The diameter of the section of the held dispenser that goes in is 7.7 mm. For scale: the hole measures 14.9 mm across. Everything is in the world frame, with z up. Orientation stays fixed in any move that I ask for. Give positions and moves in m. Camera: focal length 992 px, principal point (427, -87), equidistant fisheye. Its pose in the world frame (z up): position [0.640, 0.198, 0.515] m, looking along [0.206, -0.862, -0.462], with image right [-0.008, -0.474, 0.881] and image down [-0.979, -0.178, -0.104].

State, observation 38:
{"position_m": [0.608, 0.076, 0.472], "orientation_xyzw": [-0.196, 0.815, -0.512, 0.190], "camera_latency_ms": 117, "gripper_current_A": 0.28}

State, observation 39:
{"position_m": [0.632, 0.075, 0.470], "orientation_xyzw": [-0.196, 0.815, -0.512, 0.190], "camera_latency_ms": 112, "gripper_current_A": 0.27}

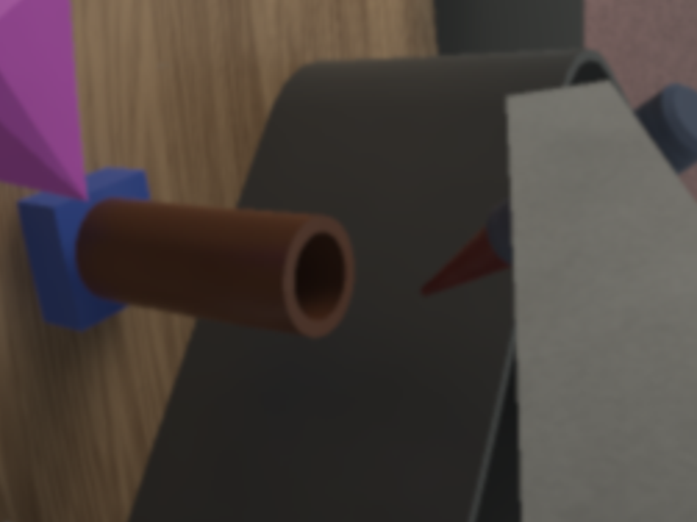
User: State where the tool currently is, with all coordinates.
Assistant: [0.632, 0.075, 0.470]
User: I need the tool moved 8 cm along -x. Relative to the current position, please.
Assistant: [-0.080, 0.000, 0.000]
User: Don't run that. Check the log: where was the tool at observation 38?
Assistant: [0.608, 0.076, 0.472]
